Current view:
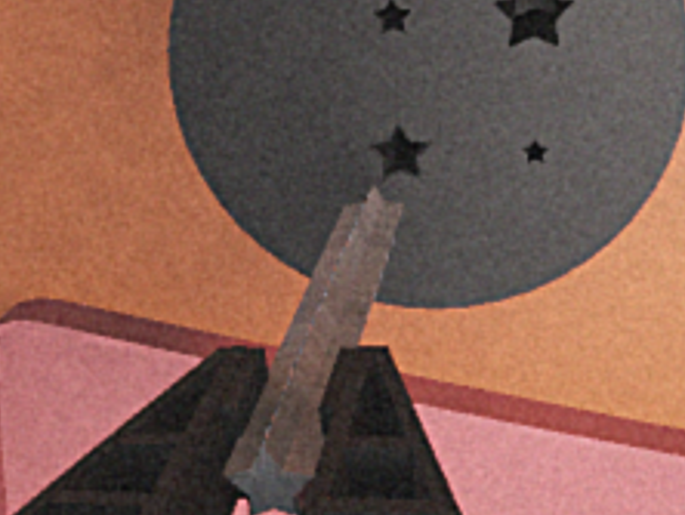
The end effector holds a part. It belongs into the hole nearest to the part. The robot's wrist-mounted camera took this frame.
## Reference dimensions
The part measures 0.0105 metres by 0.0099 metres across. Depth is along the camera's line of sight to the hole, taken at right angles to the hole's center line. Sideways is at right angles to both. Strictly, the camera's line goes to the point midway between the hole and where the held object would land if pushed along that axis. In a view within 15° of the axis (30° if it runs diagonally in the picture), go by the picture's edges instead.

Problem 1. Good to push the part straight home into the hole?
Yes. It's lined up and straight, so push it straight in.

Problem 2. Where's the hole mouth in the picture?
[400, 154]

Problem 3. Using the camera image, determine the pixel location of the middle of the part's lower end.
[375, 212]

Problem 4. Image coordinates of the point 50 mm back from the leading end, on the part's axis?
[320, 353]

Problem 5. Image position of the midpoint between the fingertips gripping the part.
[308, 391]

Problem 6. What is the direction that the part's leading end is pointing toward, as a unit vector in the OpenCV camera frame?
[0.01, -0.48, 0.88]

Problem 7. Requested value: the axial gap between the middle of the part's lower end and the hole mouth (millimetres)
32 mm

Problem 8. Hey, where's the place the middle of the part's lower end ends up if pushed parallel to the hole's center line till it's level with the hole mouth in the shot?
[400, 153]
